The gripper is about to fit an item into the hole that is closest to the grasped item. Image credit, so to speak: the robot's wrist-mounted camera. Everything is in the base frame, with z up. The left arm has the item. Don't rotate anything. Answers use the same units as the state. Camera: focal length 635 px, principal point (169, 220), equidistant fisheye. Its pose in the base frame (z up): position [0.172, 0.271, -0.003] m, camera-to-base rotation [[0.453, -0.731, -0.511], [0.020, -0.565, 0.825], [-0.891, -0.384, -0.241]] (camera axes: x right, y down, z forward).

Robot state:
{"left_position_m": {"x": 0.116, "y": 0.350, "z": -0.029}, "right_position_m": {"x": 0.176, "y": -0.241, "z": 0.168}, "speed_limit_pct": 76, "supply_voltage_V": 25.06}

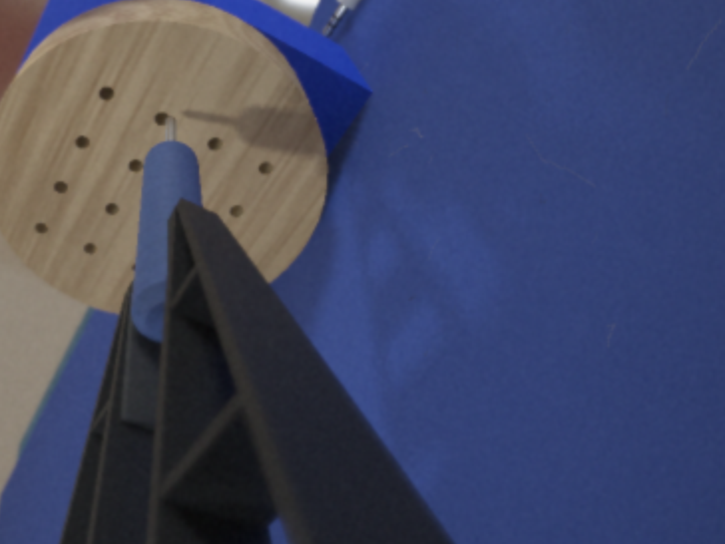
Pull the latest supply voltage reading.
25.06 V

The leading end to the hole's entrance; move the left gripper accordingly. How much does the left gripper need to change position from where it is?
{"x": -0.004, "y": 0.004, "z": 0.001}

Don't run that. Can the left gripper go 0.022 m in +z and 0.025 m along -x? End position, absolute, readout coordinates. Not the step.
{"x": 0.091, "y": 0.350, "z": -0.007}
